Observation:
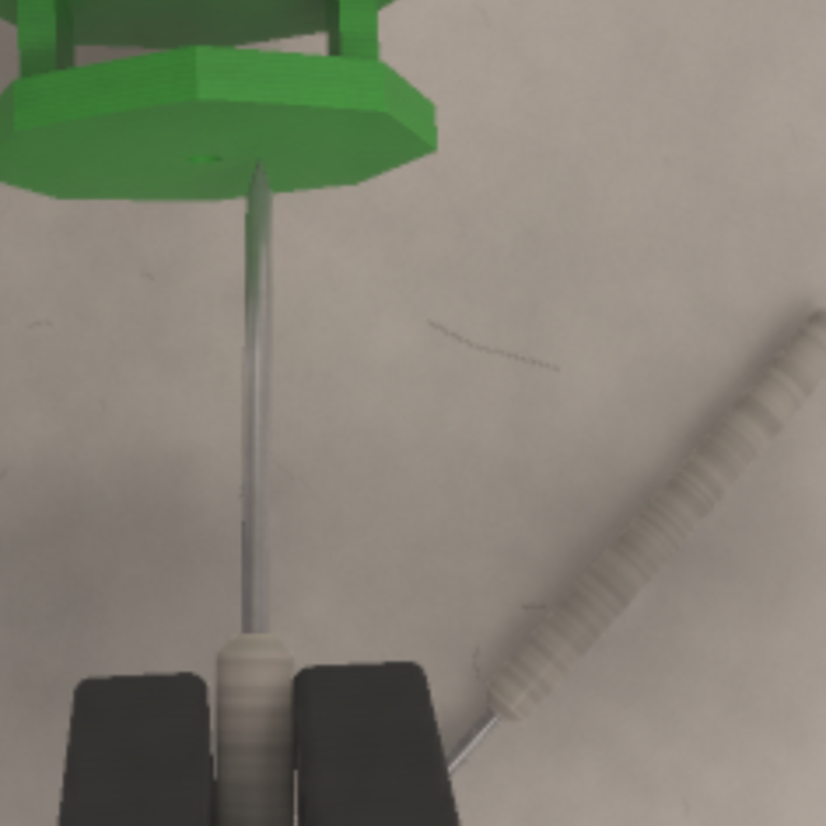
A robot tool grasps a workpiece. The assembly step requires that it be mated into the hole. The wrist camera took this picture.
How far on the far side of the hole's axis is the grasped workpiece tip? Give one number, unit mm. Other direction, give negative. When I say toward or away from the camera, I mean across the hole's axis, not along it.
+1
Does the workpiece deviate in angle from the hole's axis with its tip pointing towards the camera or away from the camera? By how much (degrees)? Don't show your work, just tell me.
8° away
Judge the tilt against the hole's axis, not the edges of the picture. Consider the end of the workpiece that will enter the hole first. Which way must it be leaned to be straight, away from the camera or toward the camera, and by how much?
Toward the camera, 8°
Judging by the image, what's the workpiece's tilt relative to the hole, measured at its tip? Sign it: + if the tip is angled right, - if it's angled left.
3°
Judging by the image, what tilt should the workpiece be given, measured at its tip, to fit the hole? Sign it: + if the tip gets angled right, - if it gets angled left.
-3°
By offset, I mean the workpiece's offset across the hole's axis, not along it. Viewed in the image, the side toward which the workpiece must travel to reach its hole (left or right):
Left
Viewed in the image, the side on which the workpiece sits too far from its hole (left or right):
Right
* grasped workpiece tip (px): [259, 160]
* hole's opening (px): [204, 159]
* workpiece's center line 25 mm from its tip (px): [256, 451]
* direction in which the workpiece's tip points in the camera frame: [0.01, -1.00, -0.01]
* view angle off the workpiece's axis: 70°
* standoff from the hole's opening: 0 mm
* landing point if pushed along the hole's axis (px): [259, 158]
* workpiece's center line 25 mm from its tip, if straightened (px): [273, 454]
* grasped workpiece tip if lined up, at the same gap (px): [204, 161]
